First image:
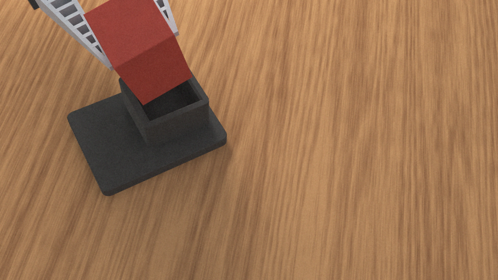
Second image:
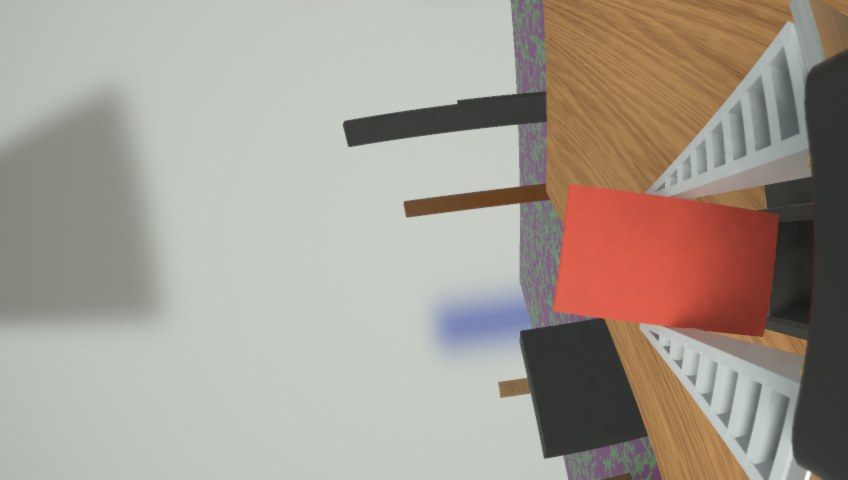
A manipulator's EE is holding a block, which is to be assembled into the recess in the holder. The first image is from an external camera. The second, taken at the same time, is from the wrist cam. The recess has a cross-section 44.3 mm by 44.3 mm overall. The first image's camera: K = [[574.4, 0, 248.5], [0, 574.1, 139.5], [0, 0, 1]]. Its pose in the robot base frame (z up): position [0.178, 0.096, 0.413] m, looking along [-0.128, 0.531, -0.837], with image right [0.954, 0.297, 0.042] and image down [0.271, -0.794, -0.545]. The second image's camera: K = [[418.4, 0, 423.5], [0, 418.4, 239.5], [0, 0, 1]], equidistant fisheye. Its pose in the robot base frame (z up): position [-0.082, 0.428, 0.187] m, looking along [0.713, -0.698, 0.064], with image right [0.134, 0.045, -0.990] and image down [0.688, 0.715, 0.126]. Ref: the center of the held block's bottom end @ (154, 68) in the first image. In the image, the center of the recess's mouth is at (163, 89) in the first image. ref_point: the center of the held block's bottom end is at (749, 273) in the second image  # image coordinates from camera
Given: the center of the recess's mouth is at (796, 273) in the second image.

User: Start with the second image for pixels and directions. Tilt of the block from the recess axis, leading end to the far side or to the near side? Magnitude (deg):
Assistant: 12 deg to the near side
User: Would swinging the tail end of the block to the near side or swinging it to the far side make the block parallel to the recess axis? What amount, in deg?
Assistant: 12 deg to the near side
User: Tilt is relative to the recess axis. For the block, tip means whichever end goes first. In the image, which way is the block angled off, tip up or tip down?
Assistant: Tip down
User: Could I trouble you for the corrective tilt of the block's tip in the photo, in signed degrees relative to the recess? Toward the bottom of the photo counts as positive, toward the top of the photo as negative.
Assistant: -17°
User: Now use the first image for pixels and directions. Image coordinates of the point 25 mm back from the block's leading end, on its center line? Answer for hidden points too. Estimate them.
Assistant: (147, 56)
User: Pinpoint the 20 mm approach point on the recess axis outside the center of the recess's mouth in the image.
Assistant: (161, 74)
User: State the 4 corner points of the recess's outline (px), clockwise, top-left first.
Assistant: (127, 80), (176, 61), (200, 98), (149, 119)
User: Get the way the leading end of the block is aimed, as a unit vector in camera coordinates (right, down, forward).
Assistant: [0.05, 0.22, 0.97]
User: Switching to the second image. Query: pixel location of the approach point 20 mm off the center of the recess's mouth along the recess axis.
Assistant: (766, 281)
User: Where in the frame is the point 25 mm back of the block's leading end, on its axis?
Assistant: (695, 266)
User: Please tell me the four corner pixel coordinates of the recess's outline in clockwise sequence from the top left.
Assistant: (762, 223), (829, 218), (832, 331), (767, 316)
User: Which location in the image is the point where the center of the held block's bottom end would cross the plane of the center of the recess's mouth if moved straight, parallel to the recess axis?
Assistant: (795, 262)
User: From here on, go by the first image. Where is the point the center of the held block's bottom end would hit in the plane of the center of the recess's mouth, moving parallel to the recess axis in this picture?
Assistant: (158, 92)
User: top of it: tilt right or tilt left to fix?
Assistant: right
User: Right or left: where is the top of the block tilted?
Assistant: left
